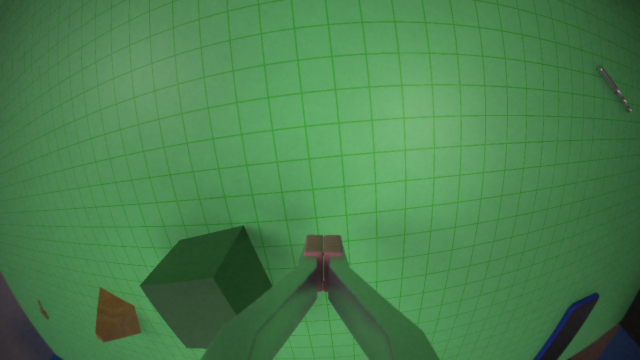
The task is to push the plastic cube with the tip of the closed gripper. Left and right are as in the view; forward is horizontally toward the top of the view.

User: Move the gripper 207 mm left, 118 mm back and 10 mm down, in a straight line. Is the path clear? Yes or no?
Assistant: No

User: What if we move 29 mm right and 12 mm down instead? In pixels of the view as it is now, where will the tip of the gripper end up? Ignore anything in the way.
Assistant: (384, 239)

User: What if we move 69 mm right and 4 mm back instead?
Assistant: (464, 254)
